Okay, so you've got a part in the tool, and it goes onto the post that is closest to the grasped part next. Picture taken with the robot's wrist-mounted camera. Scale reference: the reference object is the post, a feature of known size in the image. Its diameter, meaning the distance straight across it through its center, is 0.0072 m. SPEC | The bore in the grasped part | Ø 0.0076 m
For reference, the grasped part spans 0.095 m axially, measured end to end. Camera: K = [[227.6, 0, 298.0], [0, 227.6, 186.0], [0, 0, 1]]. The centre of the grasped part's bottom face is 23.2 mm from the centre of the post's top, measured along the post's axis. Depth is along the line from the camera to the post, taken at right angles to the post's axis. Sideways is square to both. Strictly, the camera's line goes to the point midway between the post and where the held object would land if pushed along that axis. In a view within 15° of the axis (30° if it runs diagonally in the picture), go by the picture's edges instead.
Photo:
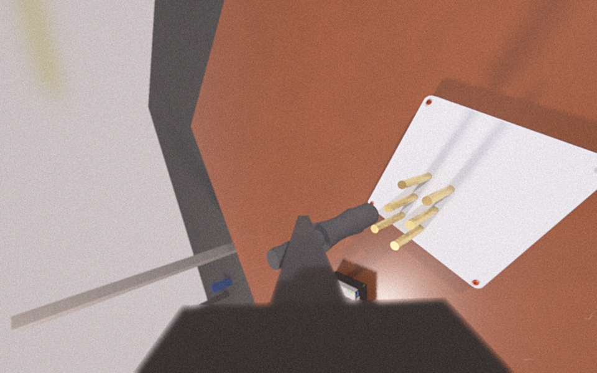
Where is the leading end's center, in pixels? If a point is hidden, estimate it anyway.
(368, 213)
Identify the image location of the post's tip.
(387, 208)
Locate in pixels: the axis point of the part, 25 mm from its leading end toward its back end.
(350, 222)
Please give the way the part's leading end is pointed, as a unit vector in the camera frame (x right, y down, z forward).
[0.72, -0.17, 0.68]
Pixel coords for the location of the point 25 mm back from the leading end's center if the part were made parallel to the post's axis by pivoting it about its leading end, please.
(349, 221)
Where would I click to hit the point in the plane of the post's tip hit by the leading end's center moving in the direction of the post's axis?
(383, 207)
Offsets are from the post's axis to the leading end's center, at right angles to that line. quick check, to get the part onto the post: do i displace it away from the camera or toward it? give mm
toward the camera, 3 mm
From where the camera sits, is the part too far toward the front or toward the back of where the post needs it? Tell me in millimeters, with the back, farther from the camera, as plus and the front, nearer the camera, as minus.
+3 mm
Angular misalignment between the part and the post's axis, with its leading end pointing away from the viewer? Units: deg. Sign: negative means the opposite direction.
+2
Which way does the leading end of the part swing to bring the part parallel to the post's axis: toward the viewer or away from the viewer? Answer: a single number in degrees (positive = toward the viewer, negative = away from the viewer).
+2
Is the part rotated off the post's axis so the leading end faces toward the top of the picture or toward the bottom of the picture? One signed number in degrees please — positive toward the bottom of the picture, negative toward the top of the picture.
-2
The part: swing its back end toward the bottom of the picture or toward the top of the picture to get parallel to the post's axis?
up
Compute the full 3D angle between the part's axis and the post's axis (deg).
3
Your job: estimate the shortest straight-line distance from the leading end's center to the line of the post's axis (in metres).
0.003
